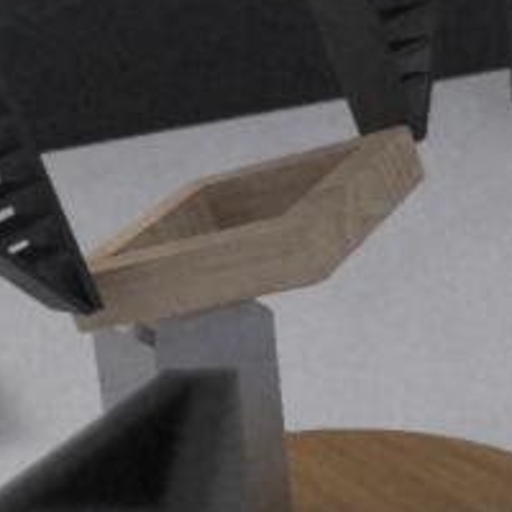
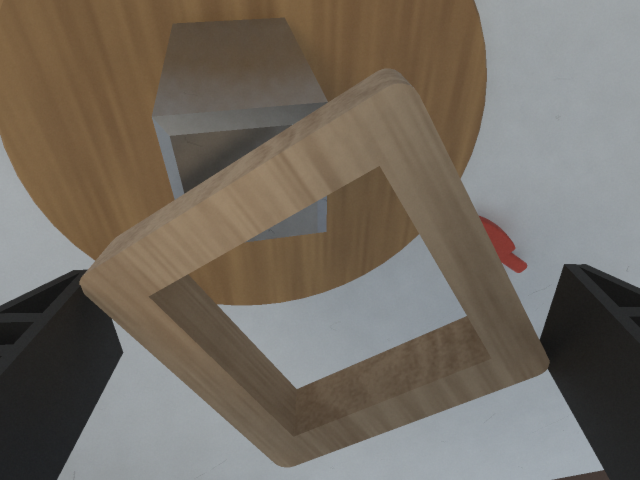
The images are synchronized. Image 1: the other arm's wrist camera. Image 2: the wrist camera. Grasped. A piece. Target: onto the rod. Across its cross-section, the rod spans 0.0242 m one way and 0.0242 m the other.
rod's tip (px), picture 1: x=178, y=301
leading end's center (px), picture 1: x=259, y=251
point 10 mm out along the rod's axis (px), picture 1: x=172, y=248
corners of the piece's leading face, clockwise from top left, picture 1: x=73, y=336, x=208, y=227, x=430, y=174, x=324, y=283
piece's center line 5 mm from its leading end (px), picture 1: x=248, y=225
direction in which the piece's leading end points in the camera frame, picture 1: [0.33, 0.90, 0.29]
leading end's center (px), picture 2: x=327, y=286
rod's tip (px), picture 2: x=252, y=189
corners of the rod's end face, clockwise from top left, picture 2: x=169, y=135, x=317, y=122, x=317, y=231, x=198, y=247
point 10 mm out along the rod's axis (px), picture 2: x=258, y=230
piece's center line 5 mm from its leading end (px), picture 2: x=327, y=306
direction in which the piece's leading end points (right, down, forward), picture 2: [0.01, -0.51, 0.86]
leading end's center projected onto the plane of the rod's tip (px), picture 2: x=315, y=245
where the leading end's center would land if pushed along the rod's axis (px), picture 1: x=264, y=305
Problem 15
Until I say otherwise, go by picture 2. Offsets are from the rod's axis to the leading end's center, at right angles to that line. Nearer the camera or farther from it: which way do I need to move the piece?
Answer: Nearer the camera.
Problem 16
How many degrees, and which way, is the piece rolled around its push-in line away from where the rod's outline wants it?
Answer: 31° counterclockwise.
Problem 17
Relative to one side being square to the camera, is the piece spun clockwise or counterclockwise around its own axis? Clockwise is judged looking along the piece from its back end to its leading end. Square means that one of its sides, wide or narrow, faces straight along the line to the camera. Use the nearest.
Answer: counterclockwise
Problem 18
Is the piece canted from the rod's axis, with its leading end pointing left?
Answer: no
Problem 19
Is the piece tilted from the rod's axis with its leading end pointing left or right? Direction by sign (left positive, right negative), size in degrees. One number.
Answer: -10
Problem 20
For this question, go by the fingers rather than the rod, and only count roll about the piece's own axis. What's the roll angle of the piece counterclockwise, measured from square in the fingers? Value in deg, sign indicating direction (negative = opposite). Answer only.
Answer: 31
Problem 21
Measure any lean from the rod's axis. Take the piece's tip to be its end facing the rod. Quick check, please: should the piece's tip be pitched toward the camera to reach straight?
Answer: Yes
